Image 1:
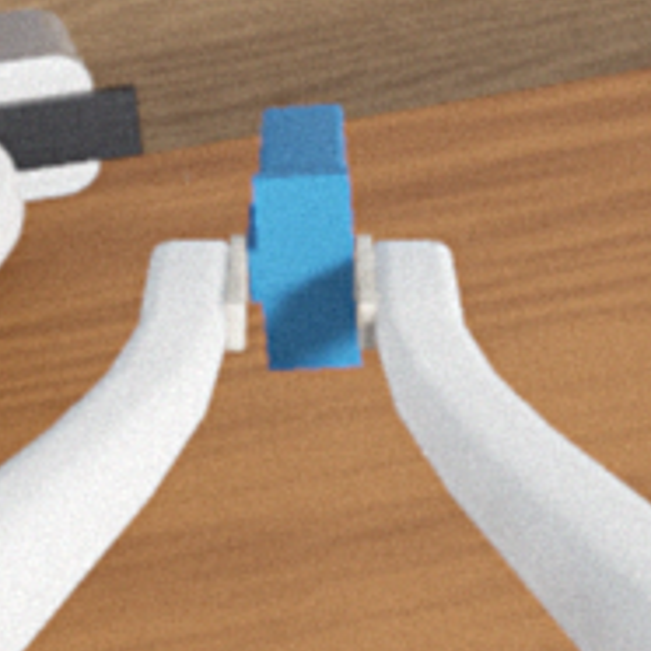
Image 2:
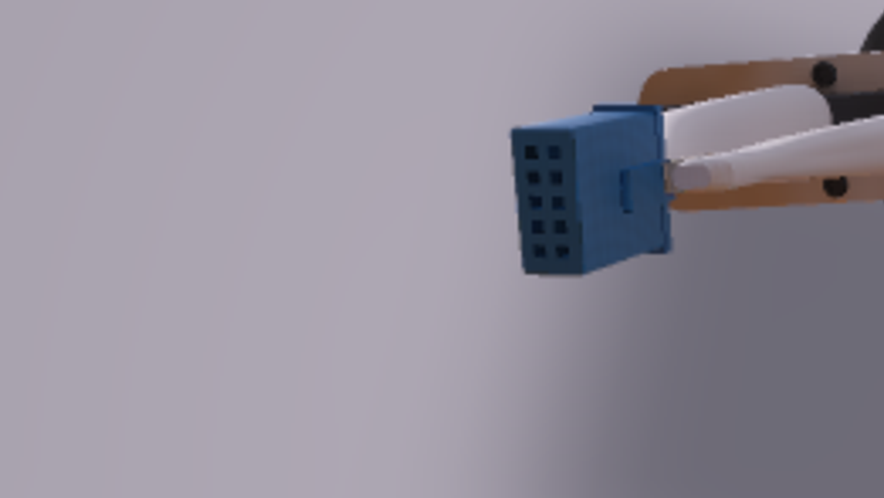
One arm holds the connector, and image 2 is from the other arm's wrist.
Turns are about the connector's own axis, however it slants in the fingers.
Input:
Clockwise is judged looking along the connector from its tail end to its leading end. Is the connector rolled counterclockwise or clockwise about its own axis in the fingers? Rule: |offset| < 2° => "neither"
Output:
Counterclockwise

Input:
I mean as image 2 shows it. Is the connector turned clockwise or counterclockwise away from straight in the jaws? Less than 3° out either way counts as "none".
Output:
Clockwise

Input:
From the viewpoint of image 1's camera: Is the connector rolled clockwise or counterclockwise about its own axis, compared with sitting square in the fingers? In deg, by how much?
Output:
Counterclockwise, 4°

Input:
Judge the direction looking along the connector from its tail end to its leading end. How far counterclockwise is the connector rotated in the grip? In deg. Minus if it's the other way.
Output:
4
